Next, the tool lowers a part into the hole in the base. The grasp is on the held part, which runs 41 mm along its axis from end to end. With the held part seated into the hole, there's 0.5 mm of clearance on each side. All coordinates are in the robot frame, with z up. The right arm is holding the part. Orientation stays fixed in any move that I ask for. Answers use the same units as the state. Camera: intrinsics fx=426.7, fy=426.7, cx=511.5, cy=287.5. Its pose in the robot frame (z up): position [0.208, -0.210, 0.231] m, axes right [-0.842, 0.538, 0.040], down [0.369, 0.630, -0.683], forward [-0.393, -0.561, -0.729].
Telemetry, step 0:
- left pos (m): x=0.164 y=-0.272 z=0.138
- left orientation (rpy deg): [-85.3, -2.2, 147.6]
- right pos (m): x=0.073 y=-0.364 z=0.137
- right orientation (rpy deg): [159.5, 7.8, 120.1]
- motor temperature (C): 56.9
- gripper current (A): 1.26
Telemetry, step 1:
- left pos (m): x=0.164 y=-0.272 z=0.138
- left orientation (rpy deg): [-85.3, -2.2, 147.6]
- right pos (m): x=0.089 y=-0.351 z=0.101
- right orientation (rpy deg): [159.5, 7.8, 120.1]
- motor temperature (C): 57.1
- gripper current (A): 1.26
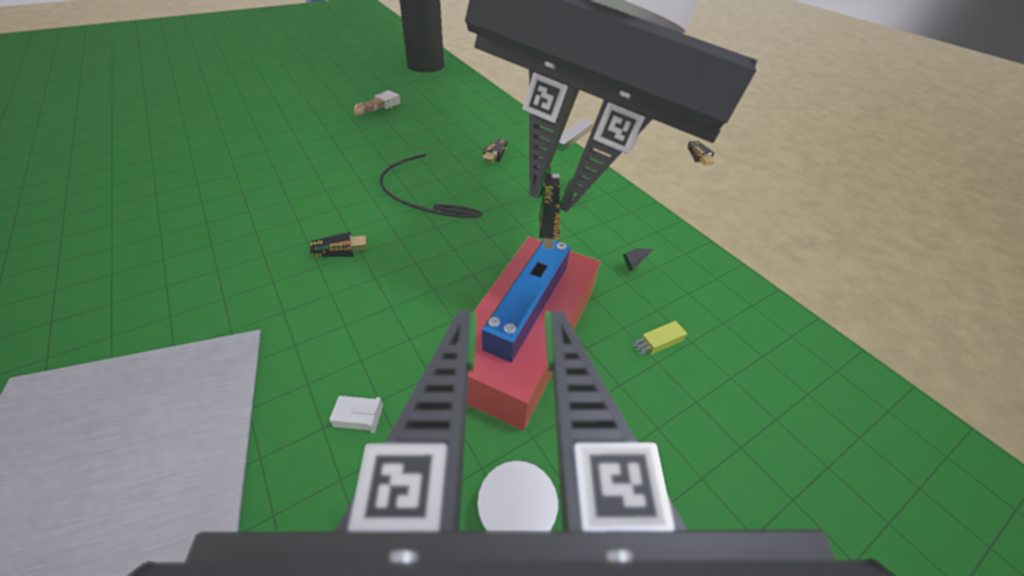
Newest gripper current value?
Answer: 1.26 A
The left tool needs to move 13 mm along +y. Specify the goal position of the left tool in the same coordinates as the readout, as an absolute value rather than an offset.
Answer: x=0.164 y=-0.259 z=0.138
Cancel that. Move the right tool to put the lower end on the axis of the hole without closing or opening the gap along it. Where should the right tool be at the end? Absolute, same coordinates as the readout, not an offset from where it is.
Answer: x=0.091 y=-0.354 z=0.101
